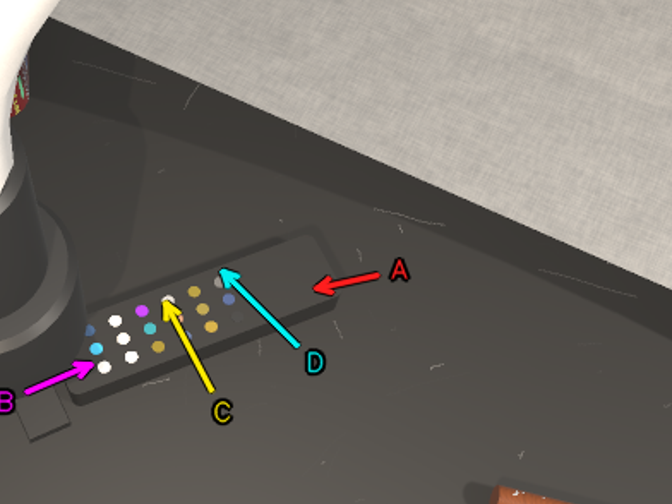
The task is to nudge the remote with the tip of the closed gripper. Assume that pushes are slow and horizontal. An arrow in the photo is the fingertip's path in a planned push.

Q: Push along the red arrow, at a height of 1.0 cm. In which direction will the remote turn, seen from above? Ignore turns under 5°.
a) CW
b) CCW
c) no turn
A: c
